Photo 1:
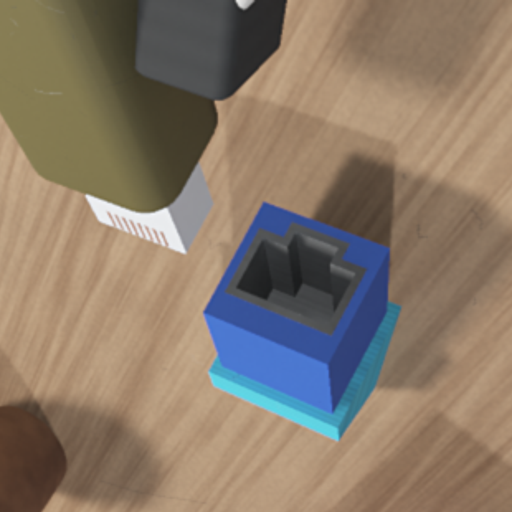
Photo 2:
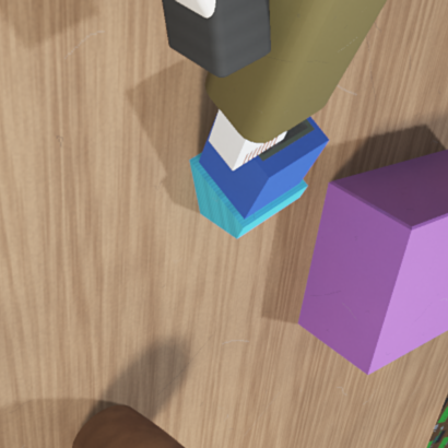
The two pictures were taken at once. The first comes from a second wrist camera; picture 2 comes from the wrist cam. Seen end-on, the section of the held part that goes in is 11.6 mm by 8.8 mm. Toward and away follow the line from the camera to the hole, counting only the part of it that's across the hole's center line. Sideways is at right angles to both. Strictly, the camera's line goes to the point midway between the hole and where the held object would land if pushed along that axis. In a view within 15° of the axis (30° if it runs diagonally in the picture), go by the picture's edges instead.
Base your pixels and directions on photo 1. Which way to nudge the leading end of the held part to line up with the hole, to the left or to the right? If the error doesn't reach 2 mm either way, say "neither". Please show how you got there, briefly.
Tip at (156, 213), hole at (294, 280)
Gap along the axis ≈ 12.6 mm
Pushed straight in, it lands at (174, 262)
Its miss has a component of 111.5 px to the left
Scale that way ≈ 8.27 px/mm
Offset = 111.5 / 8.27 = 13.5 mm
=> Right
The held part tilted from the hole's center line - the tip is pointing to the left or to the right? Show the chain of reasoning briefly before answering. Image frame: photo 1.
Tip at (156, 213)
30 mm back along its center line: (82, 47)
If it were straight, that would be at (95, 51)
The difference has a component of 11.8 px to the left
At about 11.29 px/mm, that's 11.8 / 11.29 = 1.0 mm
Its back end leans asin(1.0 / 30) = 2° that way, so its tip points to the right
=> Right
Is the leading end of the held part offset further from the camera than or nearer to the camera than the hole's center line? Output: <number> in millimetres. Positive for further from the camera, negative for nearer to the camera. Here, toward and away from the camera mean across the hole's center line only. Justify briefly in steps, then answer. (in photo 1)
Photo 1: tip at (156, 213), hole at (294, 280)
Photo 2: tip at (246, 140), hole at (274, 126)
Let g be the gap along the axis, d the offset away from photo 1's camera, and s the offset to the right in photo 1
s ≈ -13.5 mm
In photo 1 it looks 10.3 mm out along the axis: 0.42 g + 0.9 d + 0.1 s = 10.3
In photo 2 it looks -4.4 mm out along the axis: 0.6 g - 0.22 d + 0.77 s = -4.4
Solving: g = 12.6 mm, d = 7.1 mm
=> 7.1
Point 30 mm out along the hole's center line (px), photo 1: (275, 147)
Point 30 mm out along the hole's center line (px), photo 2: (328, 26)
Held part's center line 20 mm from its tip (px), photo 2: (275, 72)
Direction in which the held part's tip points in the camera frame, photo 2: [-0.28, 0.26, 0.92]
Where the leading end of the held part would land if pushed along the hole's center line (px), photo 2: (229, 175)
